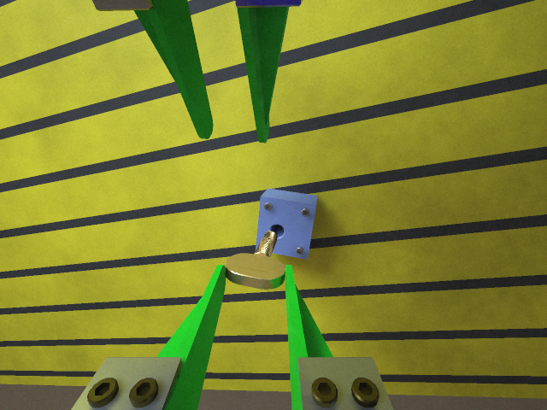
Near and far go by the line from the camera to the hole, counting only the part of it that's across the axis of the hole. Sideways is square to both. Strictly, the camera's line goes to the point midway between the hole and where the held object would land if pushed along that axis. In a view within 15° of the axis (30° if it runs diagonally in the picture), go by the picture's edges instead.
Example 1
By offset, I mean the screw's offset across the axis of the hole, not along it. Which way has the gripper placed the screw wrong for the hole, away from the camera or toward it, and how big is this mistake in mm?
Toward the camera, 2 mm.
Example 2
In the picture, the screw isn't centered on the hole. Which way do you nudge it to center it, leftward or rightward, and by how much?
Rightward, 2 mm
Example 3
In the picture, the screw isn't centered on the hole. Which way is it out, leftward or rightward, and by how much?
Leftward, 2 mm
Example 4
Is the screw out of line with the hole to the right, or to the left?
left
